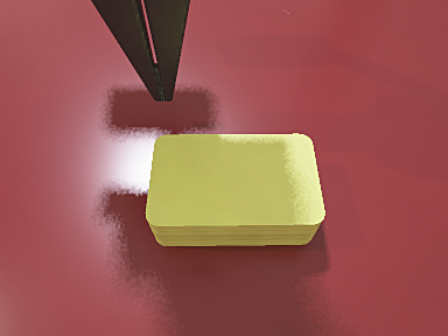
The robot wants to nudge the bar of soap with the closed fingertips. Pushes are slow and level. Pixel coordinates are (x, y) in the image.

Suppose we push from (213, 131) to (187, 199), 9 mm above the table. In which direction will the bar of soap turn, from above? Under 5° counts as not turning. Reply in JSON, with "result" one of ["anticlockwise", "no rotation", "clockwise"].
{"result": "anticlockwise"}
